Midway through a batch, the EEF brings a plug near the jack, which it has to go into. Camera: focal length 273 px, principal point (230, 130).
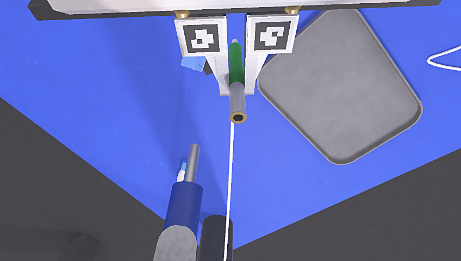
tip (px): (195, 145)
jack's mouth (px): (238, 117)
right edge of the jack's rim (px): (243, 117)
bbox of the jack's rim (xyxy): [233, 114, 243, 121]
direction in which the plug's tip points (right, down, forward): [0.06, -0.78, 0.62]
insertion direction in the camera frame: [-0.02, -0.76, 0.65]
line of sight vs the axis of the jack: 47°
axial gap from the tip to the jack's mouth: 14.3 mm
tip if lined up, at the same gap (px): (239, 145)
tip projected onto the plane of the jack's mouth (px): (197, 117)

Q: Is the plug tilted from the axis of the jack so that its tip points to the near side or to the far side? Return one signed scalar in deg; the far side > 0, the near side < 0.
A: -3

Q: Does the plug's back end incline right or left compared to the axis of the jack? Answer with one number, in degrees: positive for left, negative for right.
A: 4
